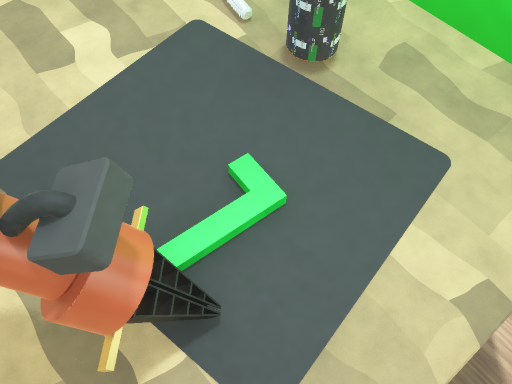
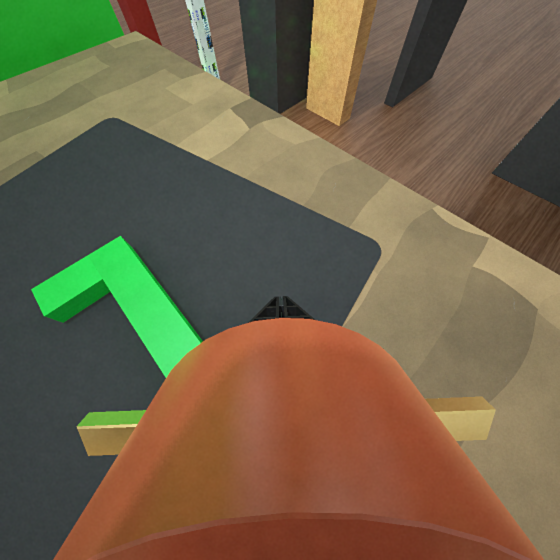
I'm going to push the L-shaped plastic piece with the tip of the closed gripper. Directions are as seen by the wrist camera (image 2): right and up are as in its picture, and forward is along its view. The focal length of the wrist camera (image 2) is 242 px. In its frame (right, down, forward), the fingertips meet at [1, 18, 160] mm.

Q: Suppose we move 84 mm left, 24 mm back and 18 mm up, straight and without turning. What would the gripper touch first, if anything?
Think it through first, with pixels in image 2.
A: Path of the gripper's tip: [281, 307] to [131, 280]
Height above the table: 8 mm to 39 mm
Nothing is in the way.
Answer: Nothing
